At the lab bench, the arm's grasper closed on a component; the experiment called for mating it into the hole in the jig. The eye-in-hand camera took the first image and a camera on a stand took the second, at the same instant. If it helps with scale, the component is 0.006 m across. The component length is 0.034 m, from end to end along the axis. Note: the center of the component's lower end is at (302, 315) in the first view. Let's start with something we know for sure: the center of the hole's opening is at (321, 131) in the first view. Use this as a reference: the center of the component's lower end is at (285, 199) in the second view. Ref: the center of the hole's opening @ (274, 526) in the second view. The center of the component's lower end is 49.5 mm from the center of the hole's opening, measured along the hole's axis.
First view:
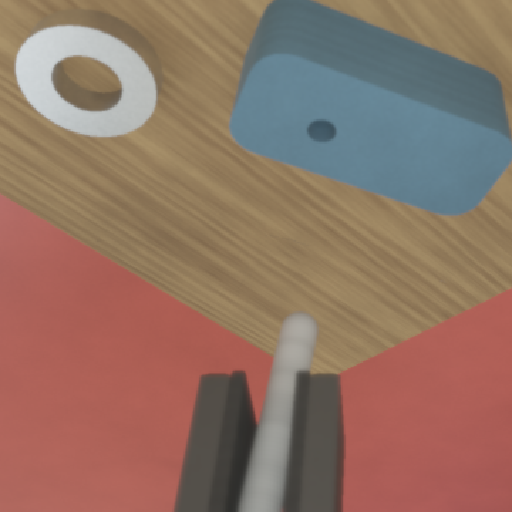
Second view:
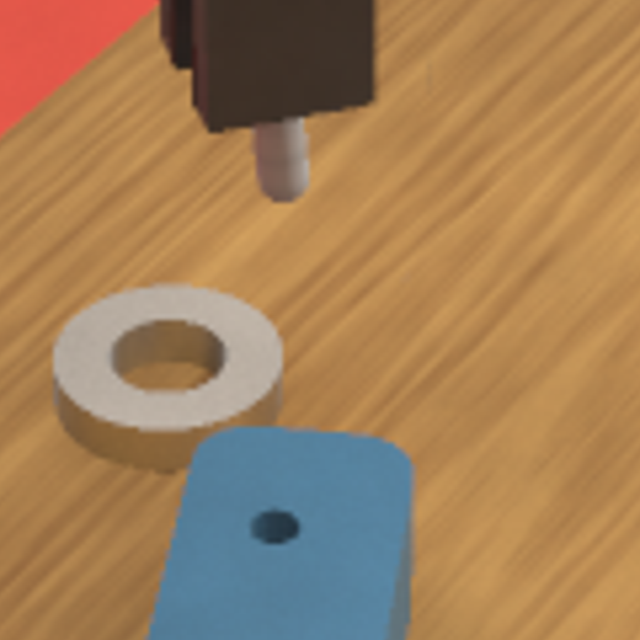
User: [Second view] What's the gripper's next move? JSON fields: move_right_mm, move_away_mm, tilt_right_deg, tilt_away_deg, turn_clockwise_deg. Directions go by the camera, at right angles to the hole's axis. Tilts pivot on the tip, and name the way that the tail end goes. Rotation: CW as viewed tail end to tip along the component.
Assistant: {"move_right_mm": -1.4, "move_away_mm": -0.5, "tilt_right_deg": 5, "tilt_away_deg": -5, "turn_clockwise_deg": 0}
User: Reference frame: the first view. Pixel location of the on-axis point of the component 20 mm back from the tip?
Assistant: (277, 428)
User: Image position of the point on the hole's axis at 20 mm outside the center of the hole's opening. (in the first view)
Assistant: (315, 196)
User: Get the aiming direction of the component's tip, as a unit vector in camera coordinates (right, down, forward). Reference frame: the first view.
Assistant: [0.11, -0.71, 0.69]
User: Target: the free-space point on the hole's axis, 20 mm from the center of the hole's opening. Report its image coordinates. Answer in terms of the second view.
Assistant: (274, 400)
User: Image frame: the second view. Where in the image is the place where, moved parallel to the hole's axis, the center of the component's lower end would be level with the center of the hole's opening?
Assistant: (286, 523)
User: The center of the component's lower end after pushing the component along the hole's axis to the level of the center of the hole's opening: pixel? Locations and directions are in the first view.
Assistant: (320, 125)
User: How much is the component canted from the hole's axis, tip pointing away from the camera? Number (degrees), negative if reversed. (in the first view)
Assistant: -4
